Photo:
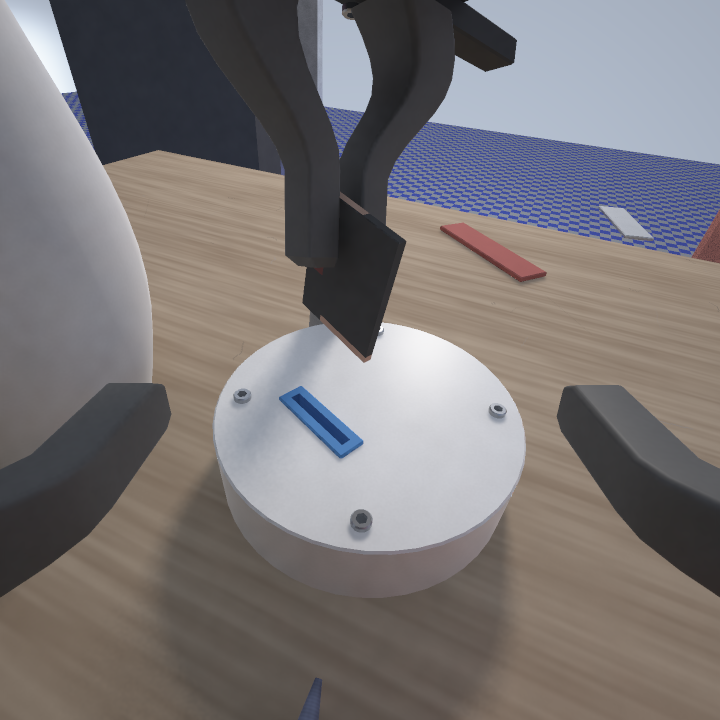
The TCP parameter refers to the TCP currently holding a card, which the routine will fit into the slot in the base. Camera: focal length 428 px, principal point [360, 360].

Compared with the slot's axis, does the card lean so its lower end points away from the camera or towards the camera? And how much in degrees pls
away, 8 degrees
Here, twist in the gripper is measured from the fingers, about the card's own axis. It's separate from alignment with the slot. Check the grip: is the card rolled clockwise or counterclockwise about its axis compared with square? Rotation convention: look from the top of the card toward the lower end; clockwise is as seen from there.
counterclockwise
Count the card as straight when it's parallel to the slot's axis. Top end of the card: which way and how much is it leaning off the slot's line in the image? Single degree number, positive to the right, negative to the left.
7°
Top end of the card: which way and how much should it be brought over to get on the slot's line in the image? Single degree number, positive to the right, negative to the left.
-7°
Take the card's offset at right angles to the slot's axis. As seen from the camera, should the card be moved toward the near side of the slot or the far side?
far
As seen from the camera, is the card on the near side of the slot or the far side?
near
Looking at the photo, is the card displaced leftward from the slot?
No
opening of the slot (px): [319, 417]
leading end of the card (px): [334, 330]
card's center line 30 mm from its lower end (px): [357, 218]
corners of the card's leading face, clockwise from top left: [302, 303], [308, 301], [370, 360], [363, 363]
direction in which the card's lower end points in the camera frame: [-0.19, 0.67, 0.72]
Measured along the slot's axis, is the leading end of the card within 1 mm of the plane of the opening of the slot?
no
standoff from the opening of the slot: 36.3 mm
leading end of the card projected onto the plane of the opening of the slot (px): [331, 430]
